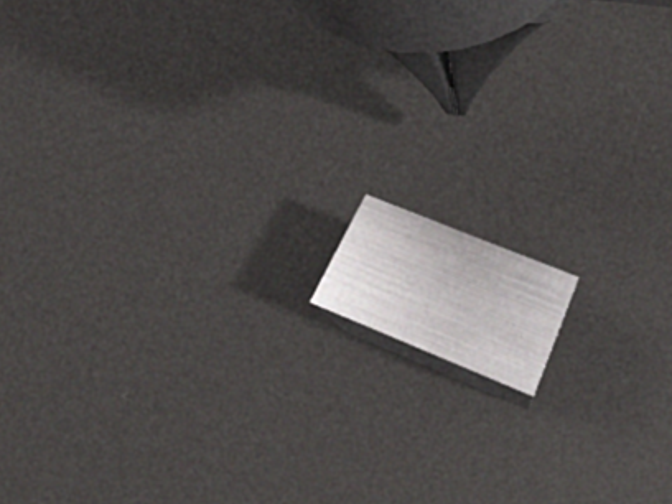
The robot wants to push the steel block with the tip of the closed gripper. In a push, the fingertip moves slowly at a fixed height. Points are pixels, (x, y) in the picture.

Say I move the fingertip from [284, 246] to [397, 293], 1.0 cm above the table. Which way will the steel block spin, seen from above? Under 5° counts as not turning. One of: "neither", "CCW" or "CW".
neither

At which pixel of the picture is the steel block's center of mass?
[451, 308]

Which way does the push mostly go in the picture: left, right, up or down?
right
